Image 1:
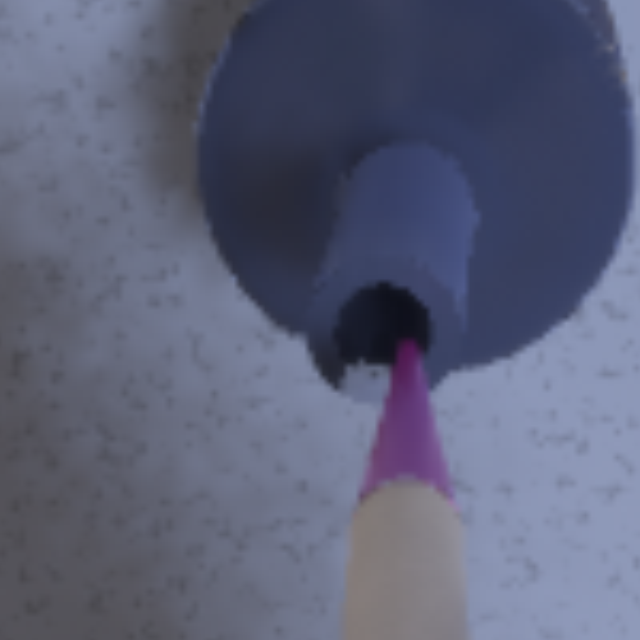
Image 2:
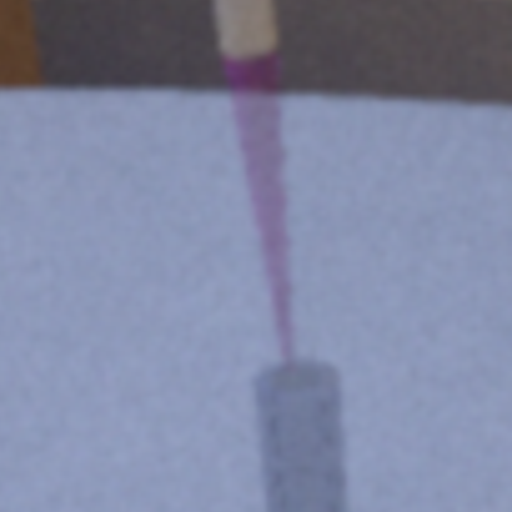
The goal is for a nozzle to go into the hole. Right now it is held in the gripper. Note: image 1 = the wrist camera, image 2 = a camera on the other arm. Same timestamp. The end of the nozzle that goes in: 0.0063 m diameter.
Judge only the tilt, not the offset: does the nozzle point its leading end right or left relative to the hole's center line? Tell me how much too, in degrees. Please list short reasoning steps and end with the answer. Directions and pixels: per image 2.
Leading end at (290, 370)
30 mm back along its center line: (262, 153)
If it were straight, that would be at (271, 153)
The difference has a component of 9.0 px left
At about 8.3 px/mm, that's 9.0 / 8.3 = 1.1 mm
Its tail end leans asin(1.1 / 30) = 2° that way, so its leading end points right
Answer: right, 2°
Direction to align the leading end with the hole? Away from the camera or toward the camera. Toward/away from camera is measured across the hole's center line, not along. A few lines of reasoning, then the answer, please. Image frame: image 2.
Image 2: leading end at (290, 370), hole at (296, 378)
Image 1: leading end at (408, 349), hole at (383, 331)
Let g be the gap along the axis, d the offset away from image 2's camera, and s the offset to the right in image 2
s ≈ -0.7 mm
In image 2 it looks 1.1 mm out along the axis: 0.87 g + 0.48 d = 1.1
In image 1 it looks 2.0 mm across the axis (right is positive): 0.71 d - 0.71 s = 2.0
Solving: g = 0.1 mm, d = 2.1 mm
Answer: toward
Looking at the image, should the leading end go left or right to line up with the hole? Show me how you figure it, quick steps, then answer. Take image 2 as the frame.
Leading end at (290, 370), hole at (296, 378)
Gap along the axis ≈ 0.2 mm
Pushed straight in, it lands at (290, 371)
Its miss has a component of 5.7 px left
Scale that way ≈ 7.67 px/mm
Offset = 5.7 / 7.67 = 0.7 mm
Answer: right
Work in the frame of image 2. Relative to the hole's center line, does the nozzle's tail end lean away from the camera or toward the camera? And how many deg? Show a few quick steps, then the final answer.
Leading end at (290, 370)
30 mm back along its center line: (262, 153)
If it were straight, that would be at (271, 153)
The difference has a component of 0.9 px away from the camera
At about 2.63 px/mm, that's 0.9 / 2.63 = 0.3 mm
Its tail end leans asin(0.3 / 30) = 1° that way, so its leading end points toward the camera
Answer: away, 1°
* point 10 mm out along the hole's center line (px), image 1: (376, 367)
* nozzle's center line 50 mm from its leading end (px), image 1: (406, 574)
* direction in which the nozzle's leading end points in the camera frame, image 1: [-0.03, -0.30, 0.95]
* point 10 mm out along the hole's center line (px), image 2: (290, 309)
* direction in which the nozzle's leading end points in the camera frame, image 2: [0.10, 0.85, 0.51]
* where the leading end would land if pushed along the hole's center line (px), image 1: (408, 348)
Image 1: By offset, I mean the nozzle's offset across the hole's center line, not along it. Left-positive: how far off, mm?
-1.7 mm
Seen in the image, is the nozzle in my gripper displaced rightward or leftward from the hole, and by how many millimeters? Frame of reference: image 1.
Rightward, 1.7 mm
